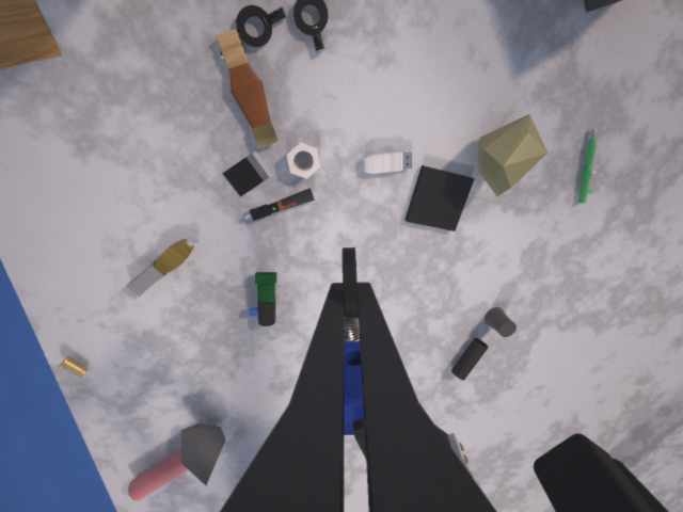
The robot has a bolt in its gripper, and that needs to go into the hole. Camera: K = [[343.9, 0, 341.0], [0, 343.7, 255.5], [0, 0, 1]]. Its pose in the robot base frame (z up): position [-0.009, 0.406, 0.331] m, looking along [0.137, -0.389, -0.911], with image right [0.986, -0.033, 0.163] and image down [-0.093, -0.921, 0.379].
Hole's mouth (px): [354, 356]
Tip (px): [352, 336]
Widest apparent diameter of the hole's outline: 23 px
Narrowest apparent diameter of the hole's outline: 15 px
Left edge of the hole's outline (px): [343, 357]
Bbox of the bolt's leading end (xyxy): [343, 330, 362, 342]
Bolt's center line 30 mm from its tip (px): [349, 269]
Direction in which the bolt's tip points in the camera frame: [0.05, 0.90, 0.42]
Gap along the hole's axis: 8.5 mm
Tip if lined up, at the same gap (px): [354, 339]
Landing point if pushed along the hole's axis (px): [353, 353]
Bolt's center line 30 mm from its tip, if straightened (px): [351, 267]
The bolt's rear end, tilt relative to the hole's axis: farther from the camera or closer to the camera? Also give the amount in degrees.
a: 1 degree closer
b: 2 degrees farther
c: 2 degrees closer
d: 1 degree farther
c
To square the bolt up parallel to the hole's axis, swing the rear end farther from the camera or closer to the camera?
Farther
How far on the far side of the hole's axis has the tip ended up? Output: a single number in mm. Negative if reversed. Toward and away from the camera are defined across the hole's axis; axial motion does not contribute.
2.0
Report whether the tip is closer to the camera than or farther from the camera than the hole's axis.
Farther
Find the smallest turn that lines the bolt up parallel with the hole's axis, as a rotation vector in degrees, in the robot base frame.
[-2, 0, -2]
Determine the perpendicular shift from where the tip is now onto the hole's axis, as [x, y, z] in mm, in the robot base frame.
[0.2, 0.0, 2.1]
